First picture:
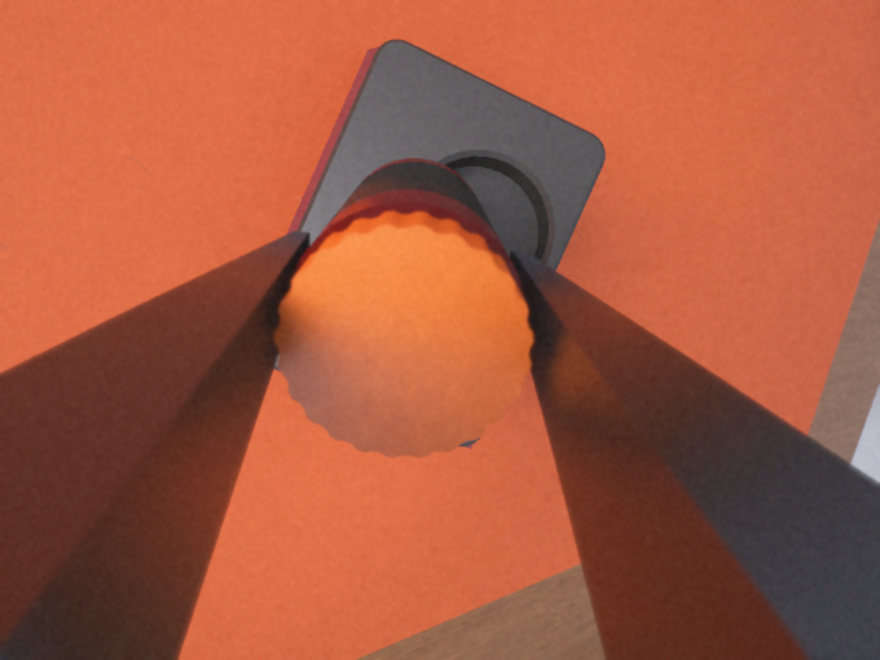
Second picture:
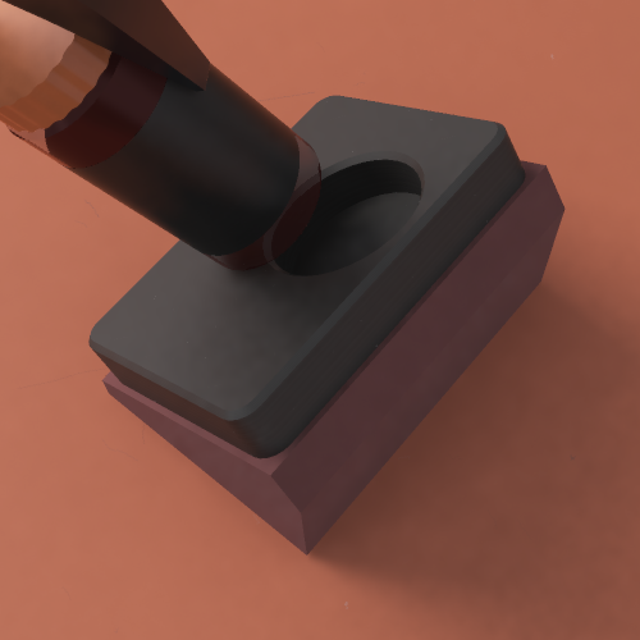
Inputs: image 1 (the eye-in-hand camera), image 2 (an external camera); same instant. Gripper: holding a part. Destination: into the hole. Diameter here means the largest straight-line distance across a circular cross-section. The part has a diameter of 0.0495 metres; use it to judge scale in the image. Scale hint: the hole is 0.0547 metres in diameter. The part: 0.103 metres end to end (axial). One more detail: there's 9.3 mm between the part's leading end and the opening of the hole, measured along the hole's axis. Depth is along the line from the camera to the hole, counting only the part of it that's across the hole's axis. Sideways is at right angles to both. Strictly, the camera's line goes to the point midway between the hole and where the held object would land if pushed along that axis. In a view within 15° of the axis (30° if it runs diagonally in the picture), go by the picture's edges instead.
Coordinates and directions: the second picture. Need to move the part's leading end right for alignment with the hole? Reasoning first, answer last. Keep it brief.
Leading end at (264, 204), hole at (342, 211)
Gap along the axis ≈ 9.3 mm
Pushed straight in, it lands at (277, 224)
Its miss has a component of 61.8 px left
Scale that way ≈ 3.02 px/mm
Offset = 61.8 / 3.02 = 20.5 mm
Answer: yes
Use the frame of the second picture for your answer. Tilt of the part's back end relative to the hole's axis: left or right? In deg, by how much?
left, 15 degrees
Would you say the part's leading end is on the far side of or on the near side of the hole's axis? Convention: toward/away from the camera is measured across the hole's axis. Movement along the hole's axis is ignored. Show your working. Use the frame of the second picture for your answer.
The second picture: leading end at (264, 204), hole at (342, 211)
The first picture: leading end at (415, 229), hole at (479, 227)
Let g be the gap along the axis, d the offset away from the second picture's camera, and s the offset to the right in the second picture
s ≈ -20.4 mm
In the second picture it looks 15.3 mm out along the axis: 0.85 g + 0.53 d + 0.02 s = 15.3
In the first picture it looks -15.4 mm across the axis (down is positive): -1.0 d + 0.03 s = -15.4
Solving: g = 9.3 mm, d = 14.8 mm
Answer: far side
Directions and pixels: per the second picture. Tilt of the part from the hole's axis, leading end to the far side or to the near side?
far side
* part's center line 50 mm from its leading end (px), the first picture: (411, 269)
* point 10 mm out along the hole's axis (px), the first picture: (484, 223)
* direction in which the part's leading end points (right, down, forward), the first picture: [-0.02, -0.39, 0.92]
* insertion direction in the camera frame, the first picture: [-0.08, -0.05, 1.00]
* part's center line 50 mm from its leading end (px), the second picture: (160, 129)
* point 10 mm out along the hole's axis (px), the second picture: (328, 188)
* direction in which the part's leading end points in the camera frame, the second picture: [0.55, 0.33, 0.77]
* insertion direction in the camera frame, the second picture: [0.42, 0.64, 0.64]
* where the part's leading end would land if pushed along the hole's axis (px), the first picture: (414, 232)
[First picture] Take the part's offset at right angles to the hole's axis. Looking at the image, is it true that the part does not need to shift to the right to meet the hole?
No
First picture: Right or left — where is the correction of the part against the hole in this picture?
Right
